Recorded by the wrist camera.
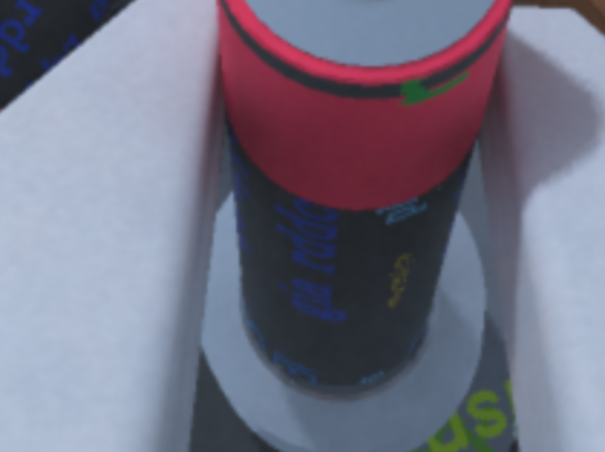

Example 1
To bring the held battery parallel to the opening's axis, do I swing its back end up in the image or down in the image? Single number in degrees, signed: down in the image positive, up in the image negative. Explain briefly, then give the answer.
Tip at (336, 286)
50 mm back along its center line: (357, 53)
If it were straight, that would be at (320, 214)
The difference has a component of 164.6 px up in the image
At about 15.46 px/mm, that's 164.6 / 15.46 = 10.6 mm
Its back end leans asin(10.6 / 50) = 12° that way, so its tip points down in the image
So: 12
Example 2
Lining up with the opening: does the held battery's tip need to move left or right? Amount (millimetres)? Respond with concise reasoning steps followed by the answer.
Tip at (336, 286), opening at (338, 291)
Gap along the axis ≈ 4.7 mm
Pushed straight in, it lands at (337, 291)
Its miss has a component of 1.1 px left
Scale that way ≈ 10.02 px/mm
Offset = 1.1 / 10.02 = 0.1 mm
So: Right, 0.1 mm
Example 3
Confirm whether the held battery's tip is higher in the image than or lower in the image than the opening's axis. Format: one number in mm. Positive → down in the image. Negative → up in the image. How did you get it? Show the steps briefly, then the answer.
Tip at (336, 286), opening at (338, 291)
Gap along the axis ≈ 4.7 mm
Pushed straight in, it lands at (337, 291)
Its miss has a component of 0.0 px up in the image
Scale that way ≈ 10.66 px/mm
Offset = 0.0 / 10.66 = 0.0 mm
So: 0.0
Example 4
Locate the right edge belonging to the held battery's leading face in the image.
(431, 288)
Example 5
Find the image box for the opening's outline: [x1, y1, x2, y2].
[244, 193, 433, 394]
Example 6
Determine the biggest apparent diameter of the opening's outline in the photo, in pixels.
202 px
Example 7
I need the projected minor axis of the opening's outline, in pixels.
189 px
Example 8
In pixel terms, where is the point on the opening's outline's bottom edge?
(340, 395)
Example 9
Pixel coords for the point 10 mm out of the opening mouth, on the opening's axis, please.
(336, 281)
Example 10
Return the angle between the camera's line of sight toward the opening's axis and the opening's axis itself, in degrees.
5°
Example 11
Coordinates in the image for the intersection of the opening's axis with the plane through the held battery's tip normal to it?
(337, 286)
